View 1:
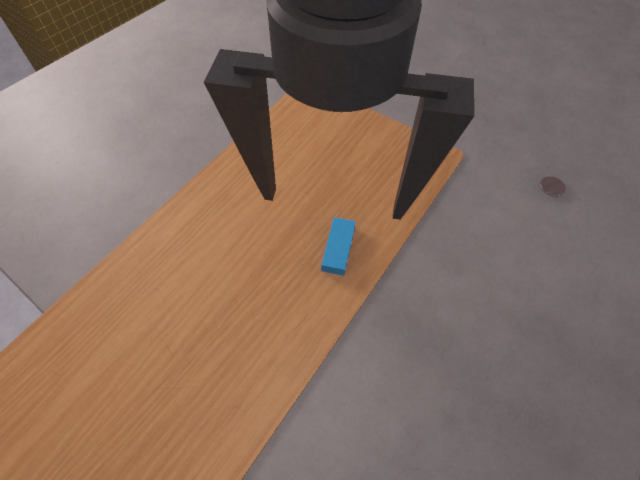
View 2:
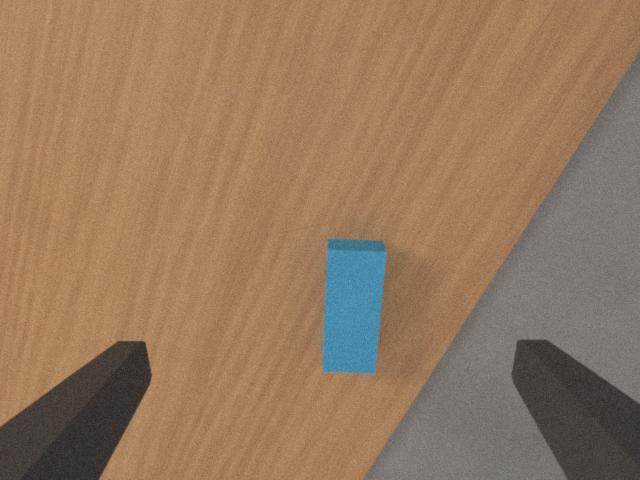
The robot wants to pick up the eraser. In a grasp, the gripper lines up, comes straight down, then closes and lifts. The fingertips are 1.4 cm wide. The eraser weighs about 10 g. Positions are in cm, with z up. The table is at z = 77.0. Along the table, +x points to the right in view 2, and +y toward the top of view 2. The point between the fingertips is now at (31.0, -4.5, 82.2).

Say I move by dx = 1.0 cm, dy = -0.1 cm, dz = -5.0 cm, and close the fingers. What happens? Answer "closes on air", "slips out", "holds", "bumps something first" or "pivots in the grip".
holds

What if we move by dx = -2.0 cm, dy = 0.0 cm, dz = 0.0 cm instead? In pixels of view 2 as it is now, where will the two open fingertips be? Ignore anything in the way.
(77, 358) and (441, 357)

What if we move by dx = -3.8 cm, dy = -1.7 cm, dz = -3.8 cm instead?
(96, 333) and (360, 331)

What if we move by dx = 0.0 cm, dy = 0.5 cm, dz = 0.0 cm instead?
(145, 342) and (517, 340)

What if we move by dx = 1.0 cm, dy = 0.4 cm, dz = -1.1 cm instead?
(196, 325) and (535, 323)

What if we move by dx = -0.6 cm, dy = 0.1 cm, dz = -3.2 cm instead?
(169, 299) and (456, 297)

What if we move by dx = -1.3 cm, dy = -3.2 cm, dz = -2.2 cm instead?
(152, 396) and (435, 395)
